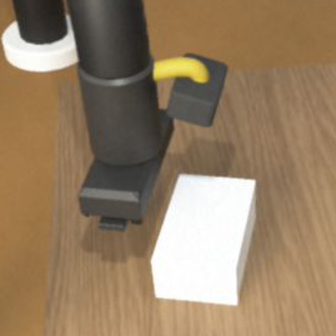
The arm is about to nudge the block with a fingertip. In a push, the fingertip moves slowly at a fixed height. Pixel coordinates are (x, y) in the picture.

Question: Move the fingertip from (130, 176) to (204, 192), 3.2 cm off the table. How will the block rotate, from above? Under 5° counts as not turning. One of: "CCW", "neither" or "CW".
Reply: CW
